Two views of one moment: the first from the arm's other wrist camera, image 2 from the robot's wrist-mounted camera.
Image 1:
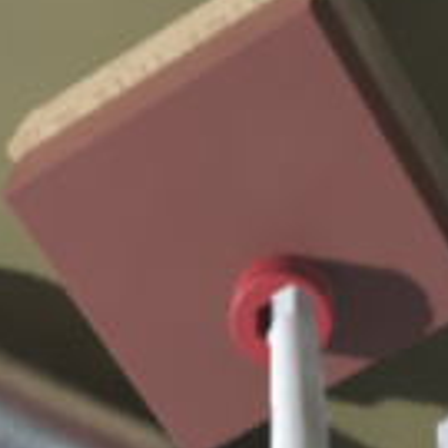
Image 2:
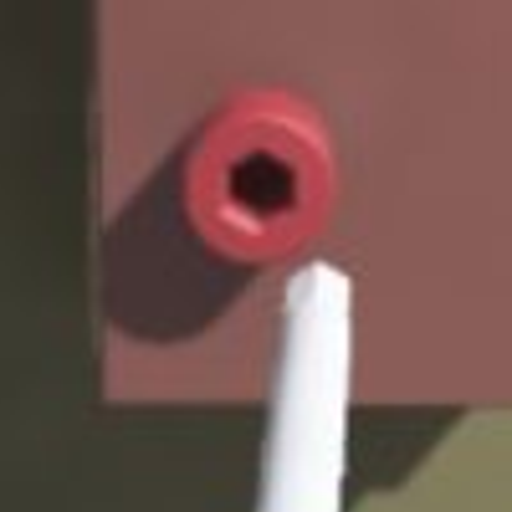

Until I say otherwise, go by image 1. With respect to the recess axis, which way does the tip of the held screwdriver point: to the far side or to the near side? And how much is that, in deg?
near side, 1.9°

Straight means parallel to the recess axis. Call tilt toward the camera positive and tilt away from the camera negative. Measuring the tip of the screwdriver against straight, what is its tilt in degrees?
+1.9°

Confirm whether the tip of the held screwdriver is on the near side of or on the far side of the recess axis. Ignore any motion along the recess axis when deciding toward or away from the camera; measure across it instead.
near side

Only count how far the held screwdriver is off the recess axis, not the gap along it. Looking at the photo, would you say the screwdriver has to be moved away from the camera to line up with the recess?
Yes

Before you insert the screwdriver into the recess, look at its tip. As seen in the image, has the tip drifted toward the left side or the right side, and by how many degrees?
The left side, 3.9 degrees

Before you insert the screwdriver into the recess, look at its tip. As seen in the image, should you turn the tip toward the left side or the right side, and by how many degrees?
The right side, 3.9 degrees

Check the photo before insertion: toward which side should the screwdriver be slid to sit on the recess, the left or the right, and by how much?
The left, 2 mm
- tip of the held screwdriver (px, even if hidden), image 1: [293, 304]
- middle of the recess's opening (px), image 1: [281, 323]
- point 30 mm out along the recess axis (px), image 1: [271, 407]
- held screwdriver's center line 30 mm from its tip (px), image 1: [298, 401]
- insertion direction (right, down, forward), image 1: [0.06, -0.52, 0.86]
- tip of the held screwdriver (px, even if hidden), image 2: [318, 294]
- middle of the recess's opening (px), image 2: [258, 191]
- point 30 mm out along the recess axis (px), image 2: [262, 287]
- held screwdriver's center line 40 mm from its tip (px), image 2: [301, 459]
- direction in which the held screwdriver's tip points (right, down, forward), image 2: [0.07, -0.56, 0.83]
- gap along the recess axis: 13 mm
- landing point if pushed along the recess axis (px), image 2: [314, 252]
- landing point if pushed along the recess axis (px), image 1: [296, 271]

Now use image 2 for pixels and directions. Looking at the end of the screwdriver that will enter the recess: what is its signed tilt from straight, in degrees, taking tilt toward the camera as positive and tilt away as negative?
1.6°
